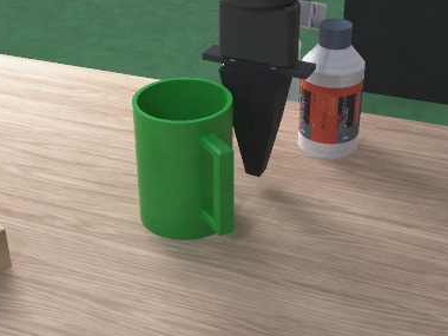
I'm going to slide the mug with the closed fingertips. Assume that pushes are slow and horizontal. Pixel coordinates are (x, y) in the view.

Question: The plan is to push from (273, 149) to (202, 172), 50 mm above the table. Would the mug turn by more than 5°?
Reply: Yes.

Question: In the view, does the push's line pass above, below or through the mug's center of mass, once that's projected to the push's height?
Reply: Below it

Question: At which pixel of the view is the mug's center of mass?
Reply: (188, 168)

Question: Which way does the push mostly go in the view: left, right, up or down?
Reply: left
